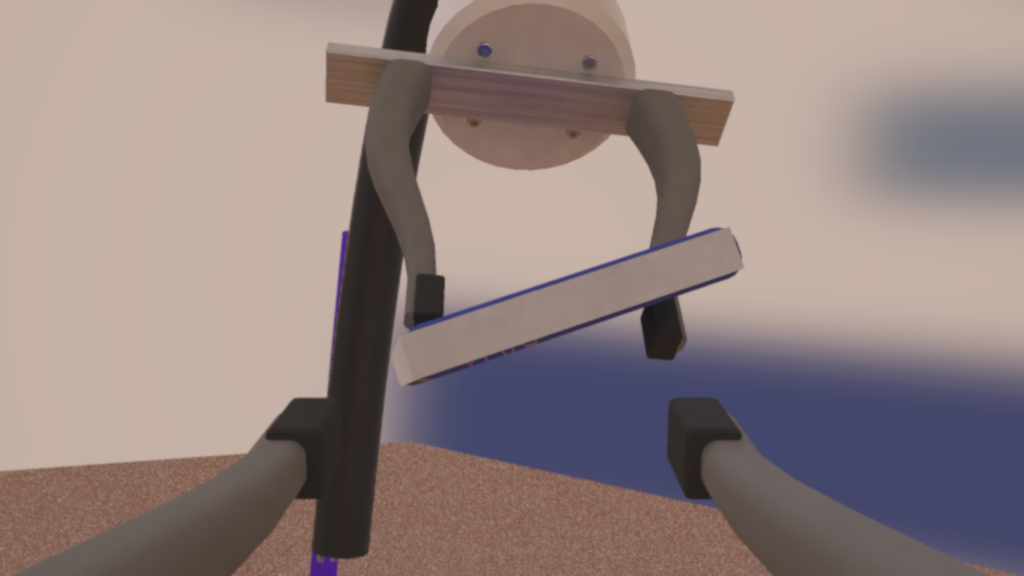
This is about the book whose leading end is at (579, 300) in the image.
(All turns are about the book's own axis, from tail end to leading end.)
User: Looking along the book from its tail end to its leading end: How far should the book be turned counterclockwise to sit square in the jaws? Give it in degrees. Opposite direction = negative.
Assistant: 23
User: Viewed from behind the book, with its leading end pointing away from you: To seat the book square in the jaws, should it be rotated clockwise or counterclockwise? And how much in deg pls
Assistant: 23° counterclockwise
